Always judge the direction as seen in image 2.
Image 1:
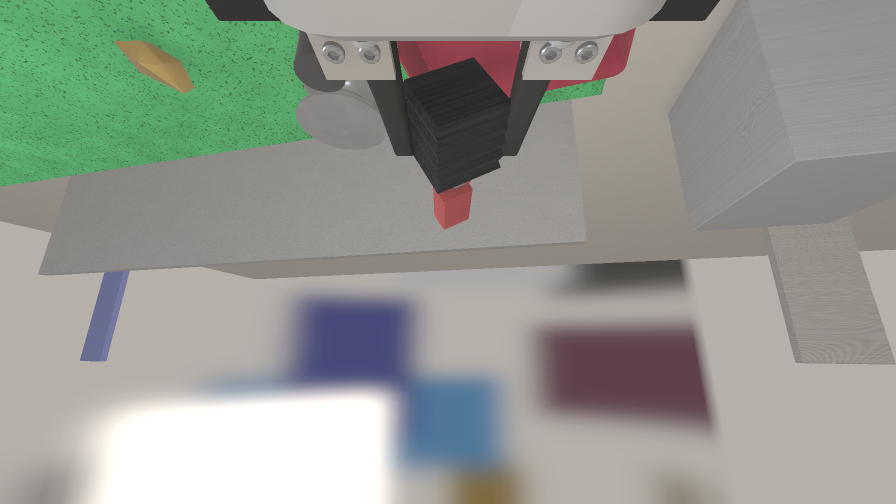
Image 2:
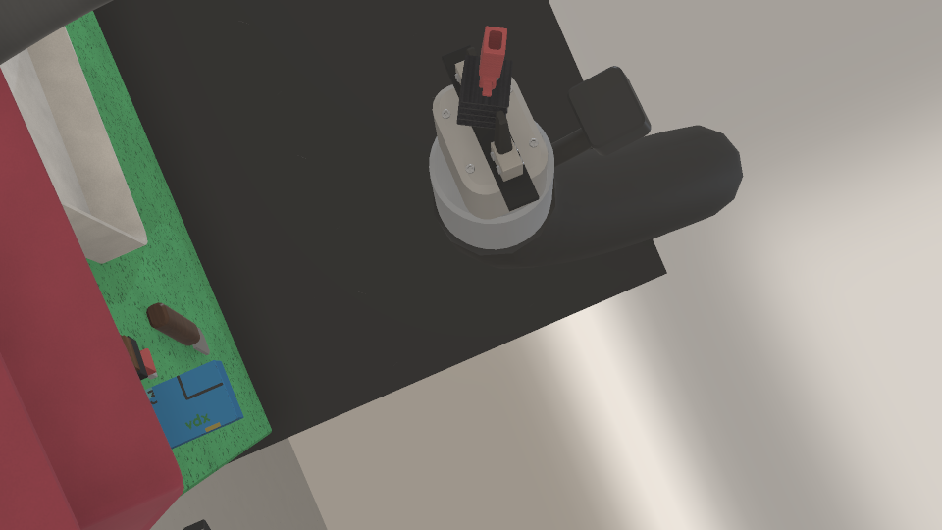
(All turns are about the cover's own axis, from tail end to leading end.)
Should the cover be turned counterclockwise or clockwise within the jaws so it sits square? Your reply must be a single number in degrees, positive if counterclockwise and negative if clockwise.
+28
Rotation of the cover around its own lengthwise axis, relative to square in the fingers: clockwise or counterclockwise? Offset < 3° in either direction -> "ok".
clockwise
